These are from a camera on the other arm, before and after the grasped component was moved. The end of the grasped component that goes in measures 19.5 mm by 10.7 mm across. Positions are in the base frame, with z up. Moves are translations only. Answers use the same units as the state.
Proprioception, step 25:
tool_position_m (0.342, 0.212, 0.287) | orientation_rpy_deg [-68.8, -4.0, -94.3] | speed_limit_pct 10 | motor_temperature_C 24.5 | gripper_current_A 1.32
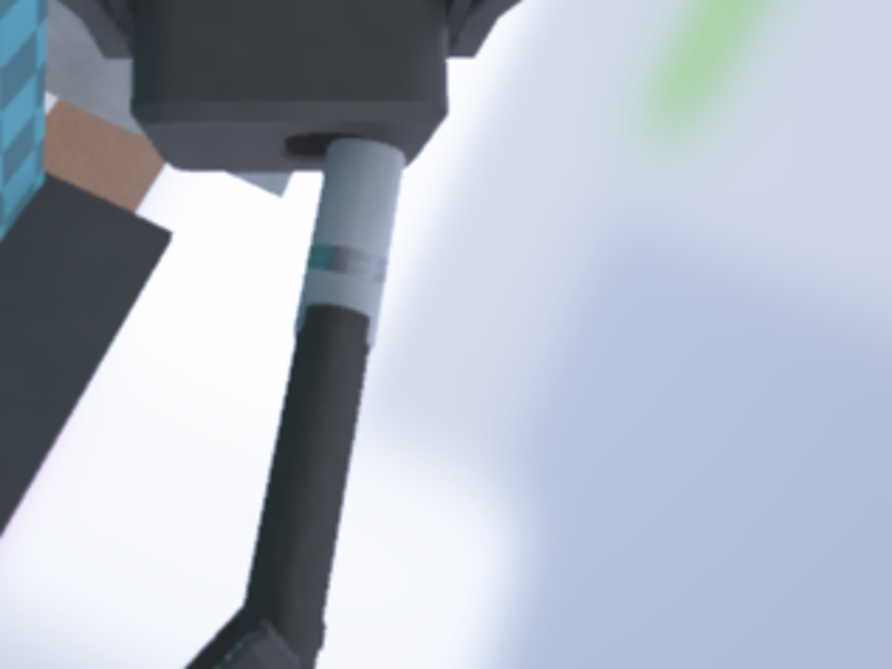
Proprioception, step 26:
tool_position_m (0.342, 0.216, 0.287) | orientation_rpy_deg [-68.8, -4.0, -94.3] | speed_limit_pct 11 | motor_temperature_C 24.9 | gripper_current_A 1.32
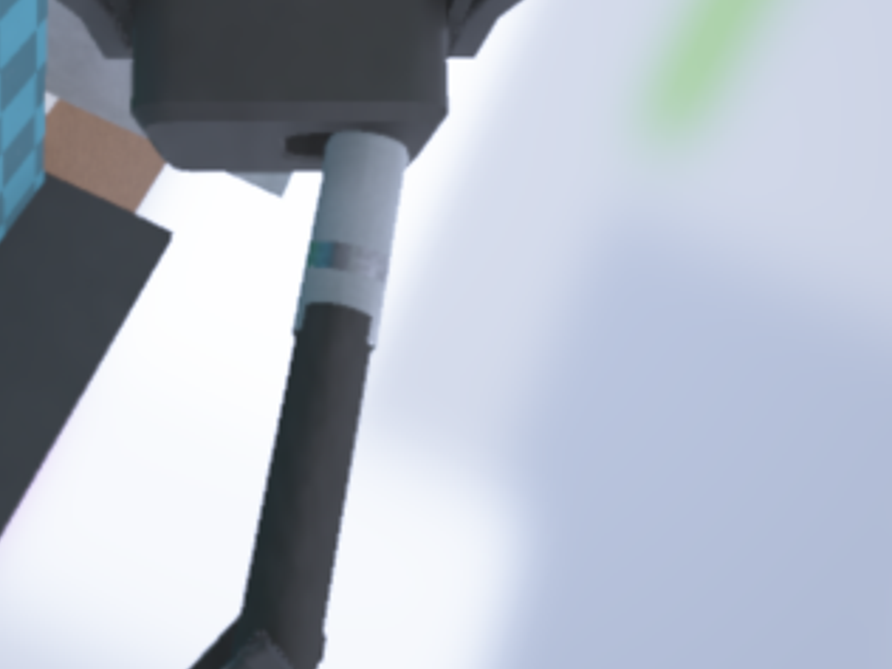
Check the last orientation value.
[-68.8, -4.0, -94.3]

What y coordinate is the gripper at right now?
0.216 m
